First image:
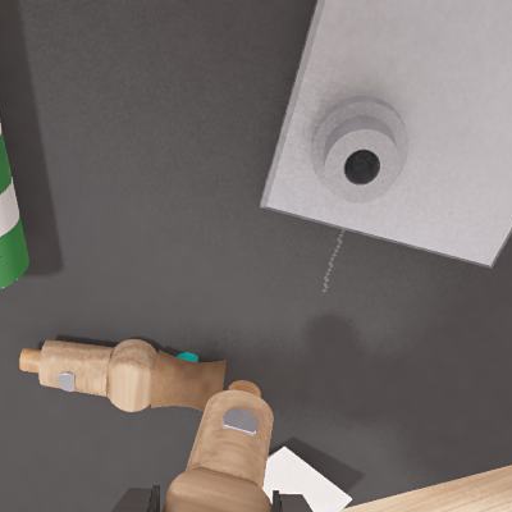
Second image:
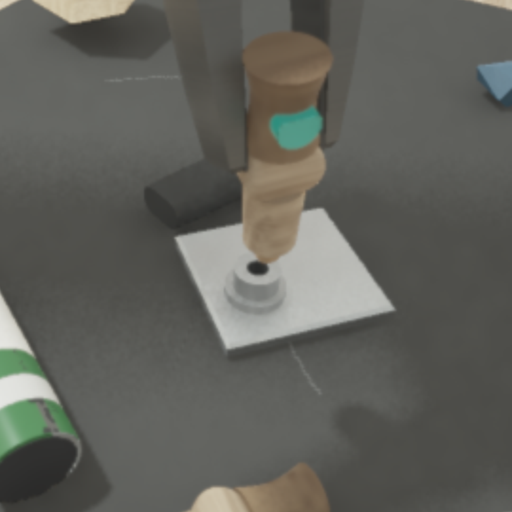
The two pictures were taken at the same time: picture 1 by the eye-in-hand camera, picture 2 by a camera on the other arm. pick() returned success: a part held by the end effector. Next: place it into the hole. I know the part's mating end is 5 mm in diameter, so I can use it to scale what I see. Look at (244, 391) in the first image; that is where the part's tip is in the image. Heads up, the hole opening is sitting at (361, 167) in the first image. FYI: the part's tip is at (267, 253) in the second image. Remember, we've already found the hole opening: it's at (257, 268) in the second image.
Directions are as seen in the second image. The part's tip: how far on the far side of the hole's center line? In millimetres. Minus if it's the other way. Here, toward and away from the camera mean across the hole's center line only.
-27.4
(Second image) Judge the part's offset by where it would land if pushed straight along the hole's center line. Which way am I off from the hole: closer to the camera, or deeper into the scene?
Closer to the camera.
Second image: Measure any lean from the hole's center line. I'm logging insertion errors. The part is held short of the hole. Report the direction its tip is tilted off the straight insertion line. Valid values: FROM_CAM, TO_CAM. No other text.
FROM_CAM
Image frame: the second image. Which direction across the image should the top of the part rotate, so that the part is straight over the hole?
Right
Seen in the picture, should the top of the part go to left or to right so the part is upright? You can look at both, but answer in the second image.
right
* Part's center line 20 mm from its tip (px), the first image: (219, 498)
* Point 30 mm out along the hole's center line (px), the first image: (377, 266)
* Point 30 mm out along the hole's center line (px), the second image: (270, 169)
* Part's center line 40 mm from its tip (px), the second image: (285, 77)
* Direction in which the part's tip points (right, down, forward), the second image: [0.05, 0.61, 0.79]
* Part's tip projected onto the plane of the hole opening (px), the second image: (253, 353)
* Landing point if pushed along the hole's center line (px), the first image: (253, 284)
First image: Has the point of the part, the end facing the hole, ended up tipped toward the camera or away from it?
Toward the camera
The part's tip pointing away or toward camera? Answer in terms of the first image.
toward
